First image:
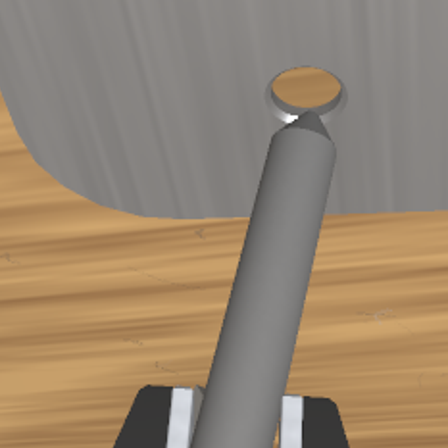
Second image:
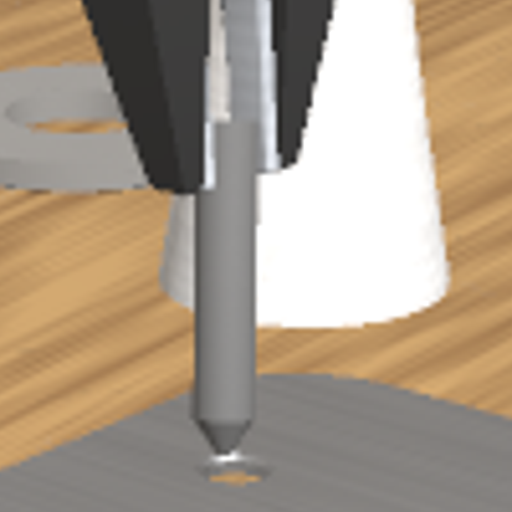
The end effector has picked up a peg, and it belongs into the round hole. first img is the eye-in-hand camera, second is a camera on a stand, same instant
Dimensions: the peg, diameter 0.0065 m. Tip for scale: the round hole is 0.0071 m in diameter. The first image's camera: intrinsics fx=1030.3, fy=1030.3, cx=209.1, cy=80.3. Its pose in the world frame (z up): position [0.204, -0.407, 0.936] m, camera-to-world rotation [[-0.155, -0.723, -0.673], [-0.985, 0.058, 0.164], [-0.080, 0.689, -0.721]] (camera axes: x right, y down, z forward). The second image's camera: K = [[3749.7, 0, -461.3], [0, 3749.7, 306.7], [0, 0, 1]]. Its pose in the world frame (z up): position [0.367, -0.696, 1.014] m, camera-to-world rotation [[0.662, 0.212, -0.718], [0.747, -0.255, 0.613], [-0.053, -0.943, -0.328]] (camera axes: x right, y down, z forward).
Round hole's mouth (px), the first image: (305, 97)
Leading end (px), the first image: (311, 114)
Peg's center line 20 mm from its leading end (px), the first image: (267, 297)
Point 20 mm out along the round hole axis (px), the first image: (303, 260)
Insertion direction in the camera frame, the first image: [0.08, -0.69, 0.72]
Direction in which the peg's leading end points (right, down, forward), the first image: [0.25, -0.79, 0.56]
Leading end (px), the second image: (223, 454)
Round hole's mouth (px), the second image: (234, 468)
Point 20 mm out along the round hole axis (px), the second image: (236, 291)
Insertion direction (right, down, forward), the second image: [0.05, 0.94, 0.33]
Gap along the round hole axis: 1 mm
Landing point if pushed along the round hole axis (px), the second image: (223, 467)
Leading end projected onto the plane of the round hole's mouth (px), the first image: (311, 105)
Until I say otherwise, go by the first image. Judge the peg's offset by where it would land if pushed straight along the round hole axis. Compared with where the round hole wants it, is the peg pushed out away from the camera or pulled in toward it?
Pushed out
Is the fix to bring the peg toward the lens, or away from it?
Toward the lens, 1 mm.
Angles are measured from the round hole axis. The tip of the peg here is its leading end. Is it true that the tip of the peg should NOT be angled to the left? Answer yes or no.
no
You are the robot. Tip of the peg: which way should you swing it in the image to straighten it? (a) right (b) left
b
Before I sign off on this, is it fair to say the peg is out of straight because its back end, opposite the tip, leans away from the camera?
Yes
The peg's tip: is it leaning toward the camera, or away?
toward
